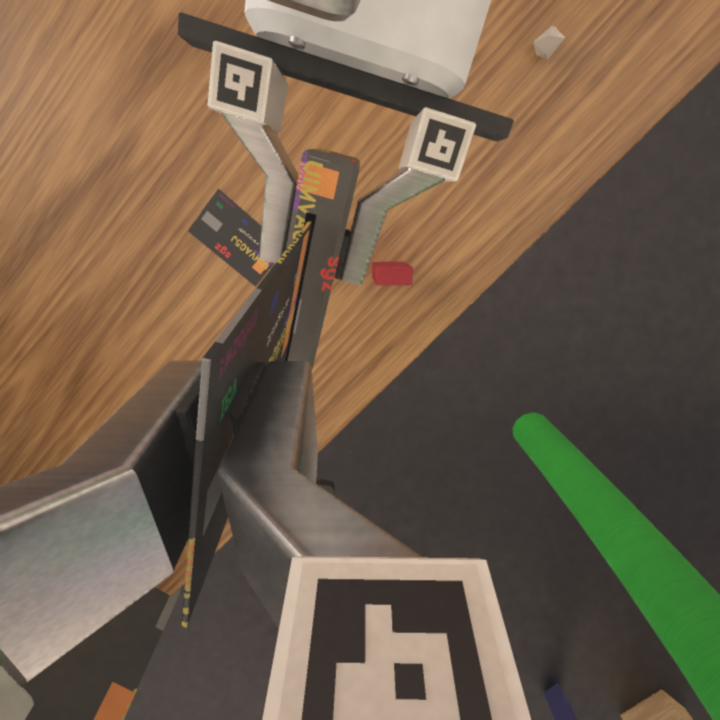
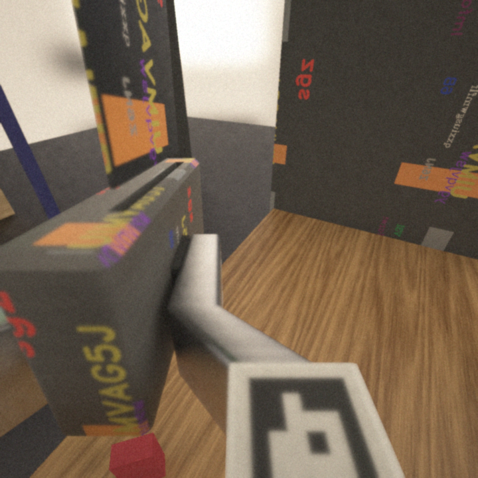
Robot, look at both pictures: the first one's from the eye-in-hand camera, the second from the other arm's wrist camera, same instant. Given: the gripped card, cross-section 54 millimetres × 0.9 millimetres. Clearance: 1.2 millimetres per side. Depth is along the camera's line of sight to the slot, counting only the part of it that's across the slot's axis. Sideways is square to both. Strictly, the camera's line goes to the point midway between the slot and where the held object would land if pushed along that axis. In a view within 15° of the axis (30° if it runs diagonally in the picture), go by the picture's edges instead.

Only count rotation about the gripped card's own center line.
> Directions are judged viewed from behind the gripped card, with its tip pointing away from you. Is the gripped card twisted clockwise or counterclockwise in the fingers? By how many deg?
15.2° clockwise
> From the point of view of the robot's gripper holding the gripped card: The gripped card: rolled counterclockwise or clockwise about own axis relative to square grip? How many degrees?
15.2° clockwise
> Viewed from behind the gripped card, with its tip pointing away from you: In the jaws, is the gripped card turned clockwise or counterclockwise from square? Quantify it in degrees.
15.2° clockwise
